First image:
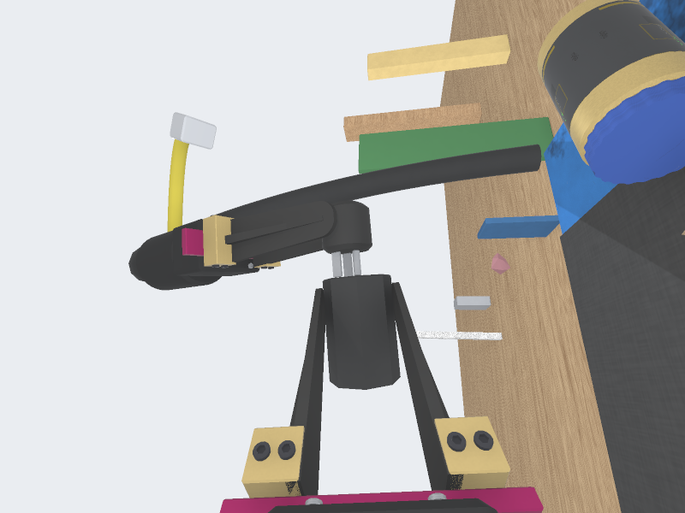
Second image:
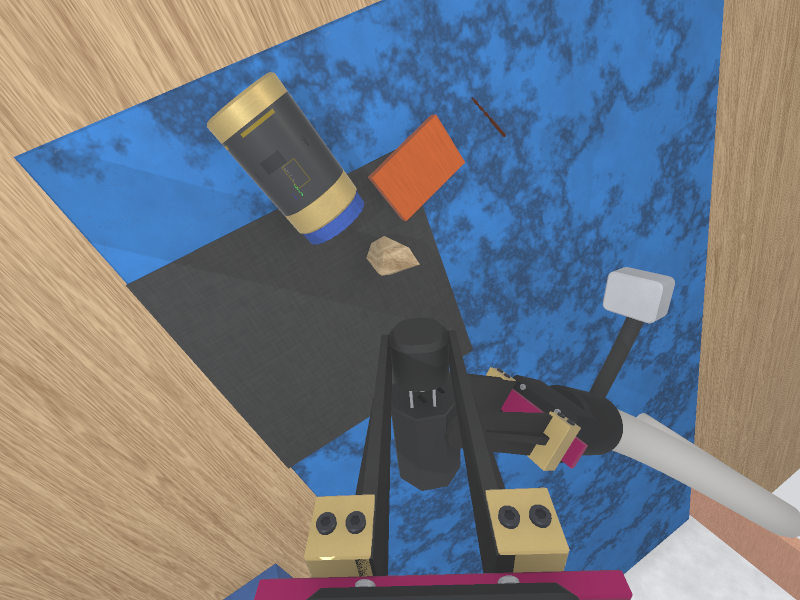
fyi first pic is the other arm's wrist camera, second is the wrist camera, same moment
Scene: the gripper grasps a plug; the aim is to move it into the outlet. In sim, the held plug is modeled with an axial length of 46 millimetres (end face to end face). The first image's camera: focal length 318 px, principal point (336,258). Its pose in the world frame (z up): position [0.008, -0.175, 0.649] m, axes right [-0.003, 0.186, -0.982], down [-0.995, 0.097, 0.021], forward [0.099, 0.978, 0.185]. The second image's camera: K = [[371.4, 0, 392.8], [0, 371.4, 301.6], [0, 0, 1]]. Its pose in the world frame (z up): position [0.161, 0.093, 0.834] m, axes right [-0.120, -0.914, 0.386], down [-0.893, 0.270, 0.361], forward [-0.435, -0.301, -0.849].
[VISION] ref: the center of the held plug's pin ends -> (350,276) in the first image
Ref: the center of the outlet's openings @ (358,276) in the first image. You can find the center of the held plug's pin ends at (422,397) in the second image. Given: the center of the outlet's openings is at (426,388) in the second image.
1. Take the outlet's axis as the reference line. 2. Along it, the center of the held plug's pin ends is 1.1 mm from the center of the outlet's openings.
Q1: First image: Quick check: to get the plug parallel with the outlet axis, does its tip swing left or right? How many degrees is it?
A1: 0 degrees
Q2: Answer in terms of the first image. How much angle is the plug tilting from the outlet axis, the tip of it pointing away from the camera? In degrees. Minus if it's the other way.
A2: 0
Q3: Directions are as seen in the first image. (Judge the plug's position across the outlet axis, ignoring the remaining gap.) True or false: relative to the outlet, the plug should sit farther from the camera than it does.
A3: False
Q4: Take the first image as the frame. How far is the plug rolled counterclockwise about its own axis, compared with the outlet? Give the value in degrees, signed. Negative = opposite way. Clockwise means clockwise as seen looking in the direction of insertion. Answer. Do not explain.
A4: -31
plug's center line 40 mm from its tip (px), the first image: (345,215)
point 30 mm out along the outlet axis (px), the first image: (354,229)
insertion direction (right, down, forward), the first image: [0.08, 0.99, -0.11]
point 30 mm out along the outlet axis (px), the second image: (423,348)
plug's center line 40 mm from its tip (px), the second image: (418,340)
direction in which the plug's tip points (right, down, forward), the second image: [0.09, 0.86, 0.50]
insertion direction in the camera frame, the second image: [0.09, 0.86, 0.50]
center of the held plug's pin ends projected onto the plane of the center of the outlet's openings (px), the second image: (422,398)
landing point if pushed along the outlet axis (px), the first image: (350,277)
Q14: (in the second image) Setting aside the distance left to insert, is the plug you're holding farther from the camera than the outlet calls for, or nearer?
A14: Nearer
